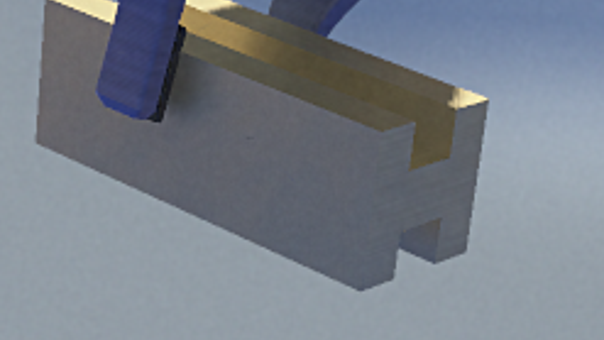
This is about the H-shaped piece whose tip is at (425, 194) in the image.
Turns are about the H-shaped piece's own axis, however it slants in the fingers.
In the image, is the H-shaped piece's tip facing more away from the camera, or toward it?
toward

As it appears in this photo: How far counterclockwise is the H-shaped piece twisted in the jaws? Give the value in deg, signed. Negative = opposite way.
15

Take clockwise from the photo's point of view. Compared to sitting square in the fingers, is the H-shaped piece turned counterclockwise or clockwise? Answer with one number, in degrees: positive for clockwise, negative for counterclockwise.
-15

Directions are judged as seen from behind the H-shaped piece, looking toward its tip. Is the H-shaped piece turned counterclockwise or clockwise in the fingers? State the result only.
clockwise
